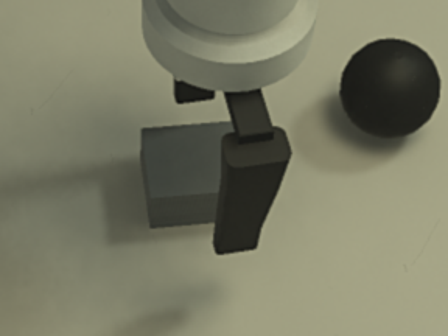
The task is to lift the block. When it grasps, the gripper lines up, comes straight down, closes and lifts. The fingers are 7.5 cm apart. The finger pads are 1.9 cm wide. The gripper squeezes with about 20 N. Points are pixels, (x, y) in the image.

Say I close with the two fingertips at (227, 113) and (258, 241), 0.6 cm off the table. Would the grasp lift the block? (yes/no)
yes
